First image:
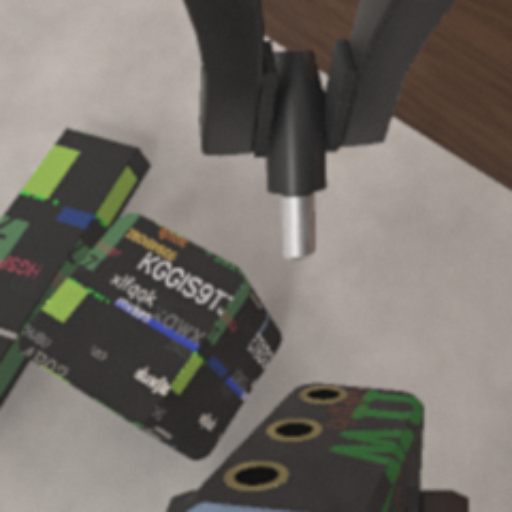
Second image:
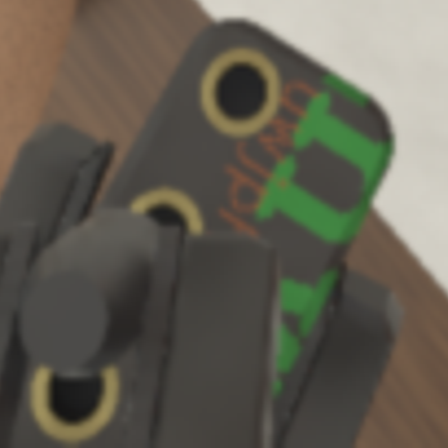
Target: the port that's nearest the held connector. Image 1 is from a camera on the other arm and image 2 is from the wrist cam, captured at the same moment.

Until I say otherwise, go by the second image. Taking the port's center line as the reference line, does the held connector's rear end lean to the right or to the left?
Left
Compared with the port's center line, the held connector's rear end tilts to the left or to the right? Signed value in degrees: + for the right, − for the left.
-6
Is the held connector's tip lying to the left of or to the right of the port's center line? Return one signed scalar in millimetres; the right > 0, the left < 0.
-1
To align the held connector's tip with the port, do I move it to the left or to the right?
Right
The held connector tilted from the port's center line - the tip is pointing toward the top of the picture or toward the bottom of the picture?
Up
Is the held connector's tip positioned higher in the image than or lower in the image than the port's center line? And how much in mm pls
0 mm
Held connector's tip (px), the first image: [298, 257]
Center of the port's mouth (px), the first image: [294, 429]
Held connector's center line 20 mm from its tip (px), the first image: [295, 132]
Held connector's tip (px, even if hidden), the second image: [137, 252]
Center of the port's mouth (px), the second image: [161, 235]
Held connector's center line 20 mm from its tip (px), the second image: [97, 289]
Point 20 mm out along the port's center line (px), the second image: [154, 245]
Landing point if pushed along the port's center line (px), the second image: [149, 236]
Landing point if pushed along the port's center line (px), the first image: [287, 431]
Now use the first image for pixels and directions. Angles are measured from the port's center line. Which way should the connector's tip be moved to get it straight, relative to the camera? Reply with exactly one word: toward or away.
toward
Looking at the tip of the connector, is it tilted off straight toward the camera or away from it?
Away
